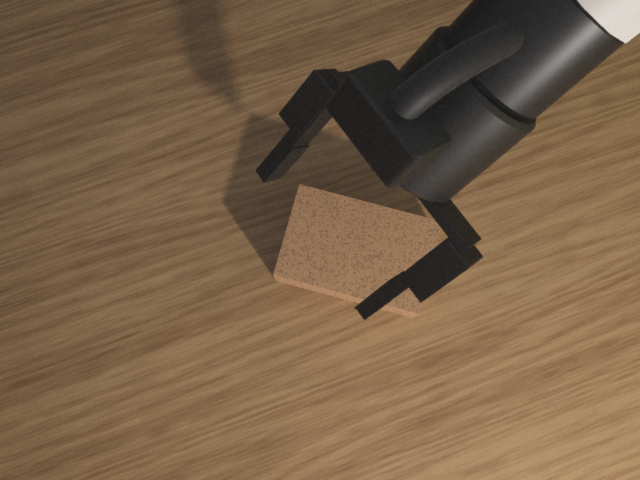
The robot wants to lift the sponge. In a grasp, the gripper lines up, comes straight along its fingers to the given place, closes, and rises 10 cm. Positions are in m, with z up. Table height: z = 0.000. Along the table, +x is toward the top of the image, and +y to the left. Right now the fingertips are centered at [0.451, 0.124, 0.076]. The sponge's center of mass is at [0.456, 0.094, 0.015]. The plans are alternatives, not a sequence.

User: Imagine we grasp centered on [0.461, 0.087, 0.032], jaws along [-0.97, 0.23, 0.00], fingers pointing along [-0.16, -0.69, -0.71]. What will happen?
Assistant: It's held firmly, and lifts cleanly.

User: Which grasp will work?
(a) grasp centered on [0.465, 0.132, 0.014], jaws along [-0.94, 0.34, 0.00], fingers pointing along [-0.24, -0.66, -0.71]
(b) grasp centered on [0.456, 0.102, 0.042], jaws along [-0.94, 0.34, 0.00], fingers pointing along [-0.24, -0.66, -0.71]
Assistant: (a)

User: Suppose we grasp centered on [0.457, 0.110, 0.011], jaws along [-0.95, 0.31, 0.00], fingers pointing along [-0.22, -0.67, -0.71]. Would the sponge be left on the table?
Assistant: No

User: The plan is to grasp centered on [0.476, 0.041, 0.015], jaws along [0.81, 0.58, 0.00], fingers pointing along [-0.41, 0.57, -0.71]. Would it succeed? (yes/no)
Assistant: no

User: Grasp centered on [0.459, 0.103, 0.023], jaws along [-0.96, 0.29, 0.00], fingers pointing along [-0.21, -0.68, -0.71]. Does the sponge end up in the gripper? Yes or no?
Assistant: Yes

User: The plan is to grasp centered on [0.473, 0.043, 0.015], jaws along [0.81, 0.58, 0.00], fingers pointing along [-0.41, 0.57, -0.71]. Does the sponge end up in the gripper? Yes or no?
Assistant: No

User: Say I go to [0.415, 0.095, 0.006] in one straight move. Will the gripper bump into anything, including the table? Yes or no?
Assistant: Yes

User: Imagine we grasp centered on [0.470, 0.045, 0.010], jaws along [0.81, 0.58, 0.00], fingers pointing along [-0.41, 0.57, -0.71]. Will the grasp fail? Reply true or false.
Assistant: true

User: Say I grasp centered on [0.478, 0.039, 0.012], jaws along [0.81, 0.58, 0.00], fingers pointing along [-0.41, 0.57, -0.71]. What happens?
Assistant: A finger catches its edge, and pushes it aside.

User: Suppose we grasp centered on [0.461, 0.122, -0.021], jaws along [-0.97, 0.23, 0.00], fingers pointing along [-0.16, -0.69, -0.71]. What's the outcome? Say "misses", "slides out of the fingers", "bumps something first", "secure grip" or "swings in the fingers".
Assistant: bumps something first

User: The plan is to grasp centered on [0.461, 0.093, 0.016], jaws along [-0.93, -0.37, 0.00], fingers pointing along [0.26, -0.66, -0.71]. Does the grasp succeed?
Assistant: No.

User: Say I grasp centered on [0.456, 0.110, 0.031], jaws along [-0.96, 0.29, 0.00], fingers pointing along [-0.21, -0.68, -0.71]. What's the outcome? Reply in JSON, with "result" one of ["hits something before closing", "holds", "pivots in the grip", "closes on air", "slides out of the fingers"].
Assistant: {"result": "holds"}

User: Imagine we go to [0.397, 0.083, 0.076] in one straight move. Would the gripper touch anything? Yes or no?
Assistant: No

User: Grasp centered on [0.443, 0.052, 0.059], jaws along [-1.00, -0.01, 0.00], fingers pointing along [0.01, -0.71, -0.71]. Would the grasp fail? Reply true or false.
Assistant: true

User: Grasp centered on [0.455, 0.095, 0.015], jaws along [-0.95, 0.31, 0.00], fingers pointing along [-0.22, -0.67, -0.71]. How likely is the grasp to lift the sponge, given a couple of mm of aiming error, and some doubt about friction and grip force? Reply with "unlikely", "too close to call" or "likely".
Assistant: likely
